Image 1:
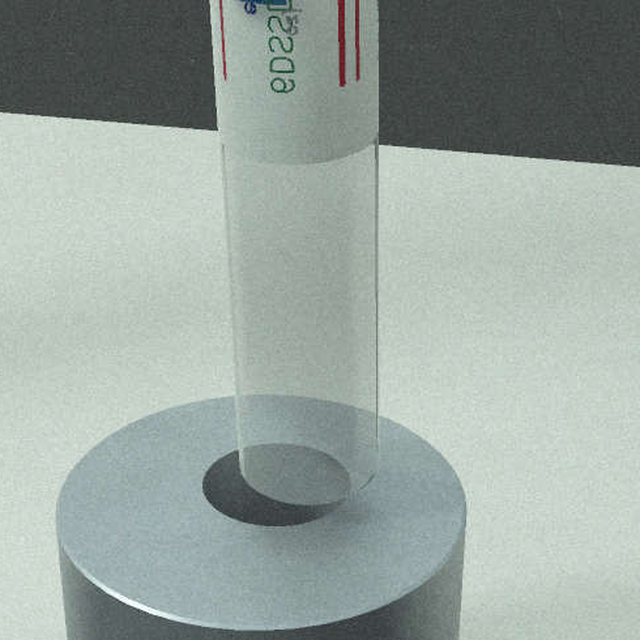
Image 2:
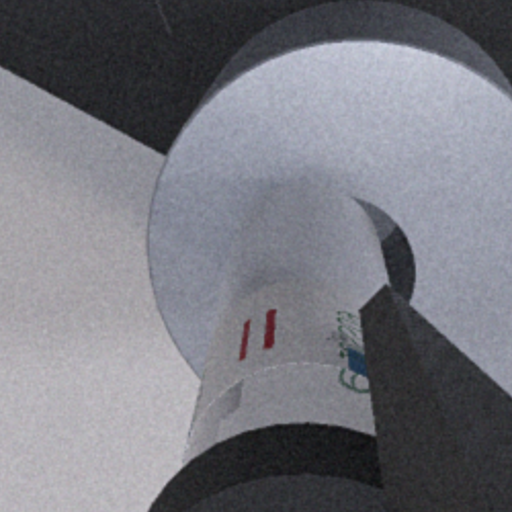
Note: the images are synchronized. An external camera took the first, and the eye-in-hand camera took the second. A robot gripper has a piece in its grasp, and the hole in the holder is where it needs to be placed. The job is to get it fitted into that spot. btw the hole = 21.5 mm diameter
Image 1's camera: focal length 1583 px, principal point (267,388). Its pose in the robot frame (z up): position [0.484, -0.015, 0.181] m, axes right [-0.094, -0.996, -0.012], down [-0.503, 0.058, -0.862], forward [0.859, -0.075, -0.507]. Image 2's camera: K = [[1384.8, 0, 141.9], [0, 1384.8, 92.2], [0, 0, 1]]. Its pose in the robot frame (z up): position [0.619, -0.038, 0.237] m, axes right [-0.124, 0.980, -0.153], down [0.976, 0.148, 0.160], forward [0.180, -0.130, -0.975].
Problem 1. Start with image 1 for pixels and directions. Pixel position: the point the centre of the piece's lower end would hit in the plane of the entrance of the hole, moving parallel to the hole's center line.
(309,493)
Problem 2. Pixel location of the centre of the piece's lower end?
(309,467)
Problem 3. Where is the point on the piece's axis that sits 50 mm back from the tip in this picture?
(298,140)
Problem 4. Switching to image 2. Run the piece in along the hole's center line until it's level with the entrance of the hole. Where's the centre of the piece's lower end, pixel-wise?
(306,244)
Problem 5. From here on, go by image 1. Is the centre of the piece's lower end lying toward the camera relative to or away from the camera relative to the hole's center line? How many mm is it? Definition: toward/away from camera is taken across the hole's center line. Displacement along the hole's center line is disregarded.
toward, 3 mm
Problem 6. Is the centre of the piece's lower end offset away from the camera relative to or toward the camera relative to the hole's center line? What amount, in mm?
toward, 3 mm
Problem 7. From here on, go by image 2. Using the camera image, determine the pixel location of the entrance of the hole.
(335,271)
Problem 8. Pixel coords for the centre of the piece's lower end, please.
(305,253)
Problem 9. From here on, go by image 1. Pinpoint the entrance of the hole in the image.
(276,483)
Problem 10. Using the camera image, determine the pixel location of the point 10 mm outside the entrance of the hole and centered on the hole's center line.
(276,424)
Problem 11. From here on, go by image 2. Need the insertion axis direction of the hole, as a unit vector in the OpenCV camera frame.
[0.15, -0.16, 0.98]
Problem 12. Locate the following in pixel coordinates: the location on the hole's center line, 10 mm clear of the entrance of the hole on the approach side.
(334,294)
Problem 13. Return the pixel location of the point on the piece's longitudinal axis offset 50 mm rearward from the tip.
(306,374)
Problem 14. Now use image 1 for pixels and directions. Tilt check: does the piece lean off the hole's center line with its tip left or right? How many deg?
right, 2 deg
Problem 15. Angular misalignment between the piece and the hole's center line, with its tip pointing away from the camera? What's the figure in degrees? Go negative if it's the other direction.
3
